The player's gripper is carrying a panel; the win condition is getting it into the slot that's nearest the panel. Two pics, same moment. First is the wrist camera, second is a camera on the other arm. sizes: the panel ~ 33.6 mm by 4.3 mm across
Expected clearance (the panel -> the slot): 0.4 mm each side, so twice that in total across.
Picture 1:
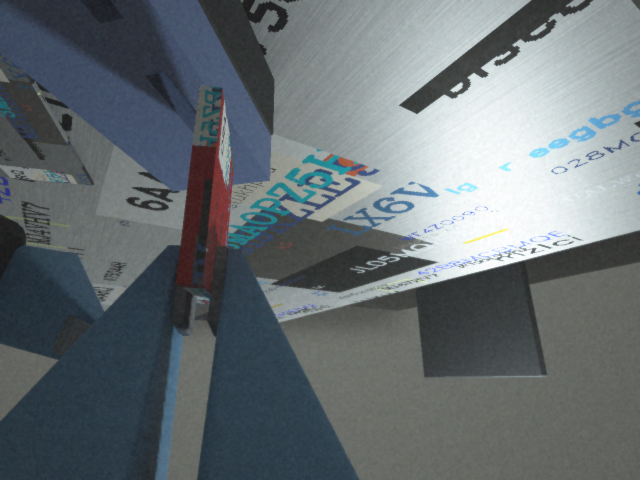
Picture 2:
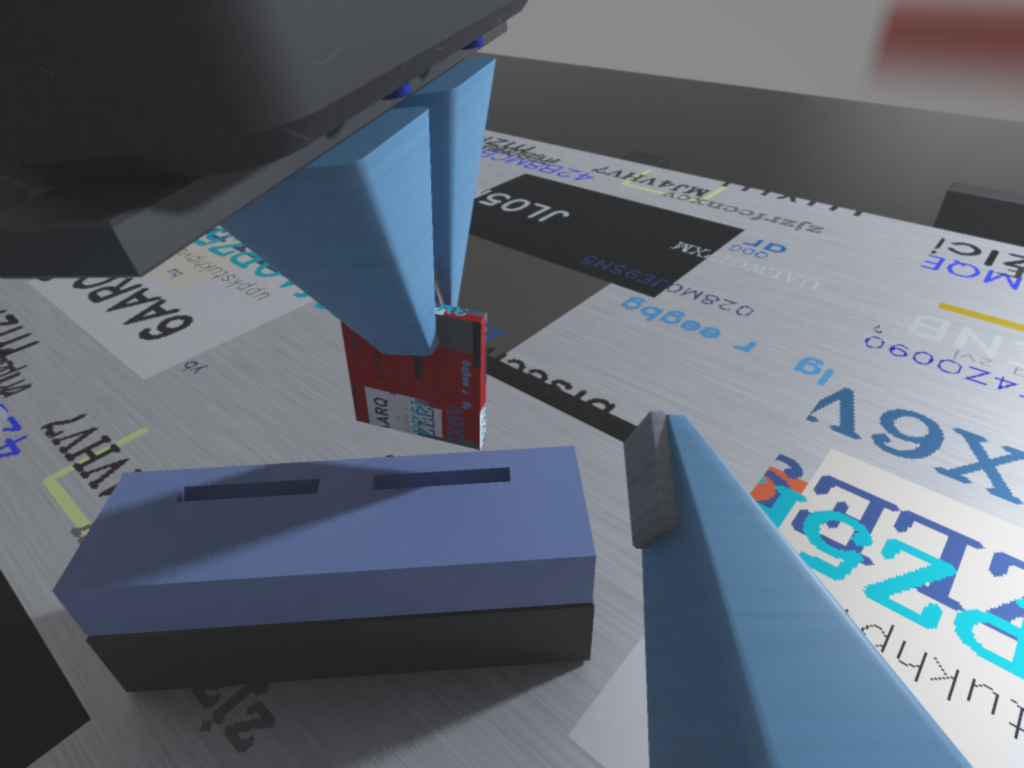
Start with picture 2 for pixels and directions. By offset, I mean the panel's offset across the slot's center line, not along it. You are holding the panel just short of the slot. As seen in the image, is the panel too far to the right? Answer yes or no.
No
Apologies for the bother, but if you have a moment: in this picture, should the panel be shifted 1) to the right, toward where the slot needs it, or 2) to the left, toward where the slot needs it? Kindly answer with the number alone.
1
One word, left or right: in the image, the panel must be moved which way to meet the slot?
right
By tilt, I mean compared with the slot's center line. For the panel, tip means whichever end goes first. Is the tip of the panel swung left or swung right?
It's swung left.
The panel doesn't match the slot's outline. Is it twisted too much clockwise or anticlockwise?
clockwise
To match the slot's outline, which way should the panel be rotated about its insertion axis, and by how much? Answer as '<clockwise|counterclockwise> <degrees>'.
counterclockwise 19
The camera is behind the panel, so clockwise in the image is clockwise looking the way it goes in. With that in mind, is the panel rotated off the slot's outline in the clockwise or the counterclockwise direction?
It's rotated off in the clockwise direction.
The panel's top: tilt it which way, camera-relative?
Away from the camera.
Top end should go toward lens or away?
away
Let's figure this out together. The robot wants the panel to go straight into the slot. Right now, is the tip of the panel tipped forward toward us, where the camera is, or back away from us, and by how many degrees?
Back away from us, 4 degrees.
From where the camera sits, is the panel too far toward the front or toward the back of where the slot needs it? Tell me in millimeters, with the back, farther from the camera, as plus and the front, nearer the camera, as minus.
+10.6 mm
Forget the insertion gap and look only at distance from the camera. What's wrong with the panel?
Too far from the camera.
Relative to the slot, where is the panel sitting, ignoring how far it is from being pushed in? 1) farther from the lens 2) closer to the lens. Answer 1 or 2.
1
